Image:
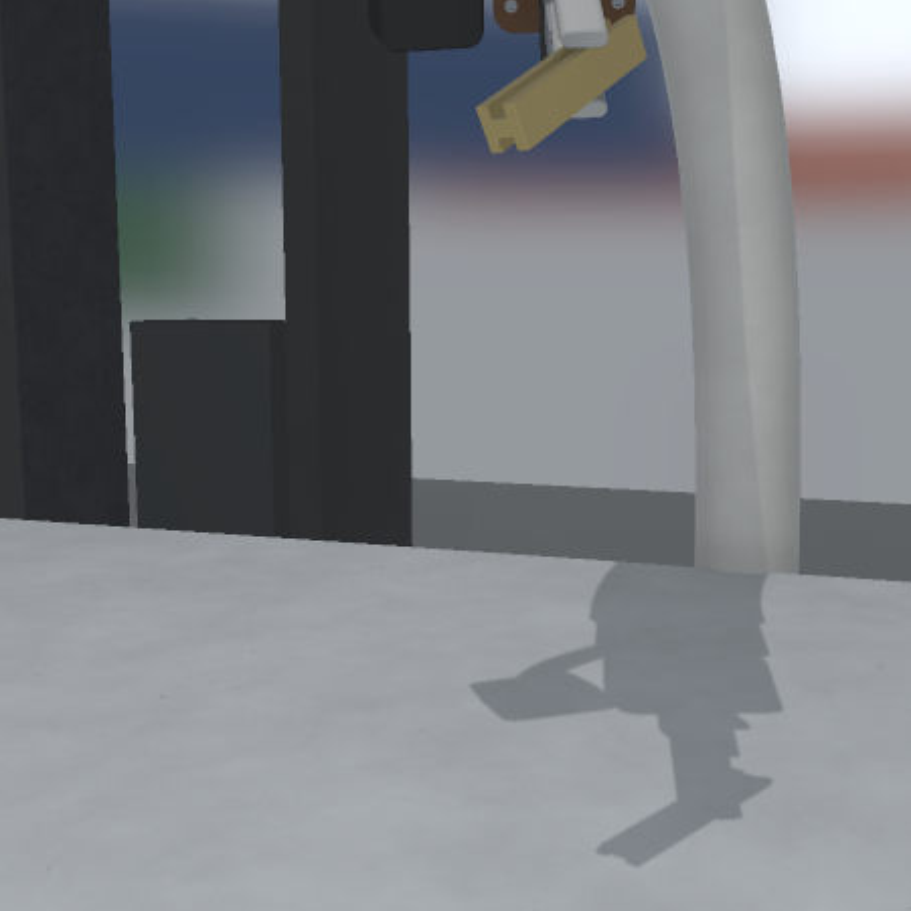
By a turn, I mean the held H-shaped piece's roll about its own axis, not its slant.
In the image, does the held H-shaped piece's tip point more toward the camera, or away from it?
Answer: Toward
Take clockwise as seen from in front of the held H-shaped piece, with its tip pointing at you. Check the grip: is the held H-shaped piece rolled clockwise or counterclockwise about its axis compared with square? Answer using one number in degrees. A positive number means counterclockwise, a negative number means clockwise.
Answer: 20
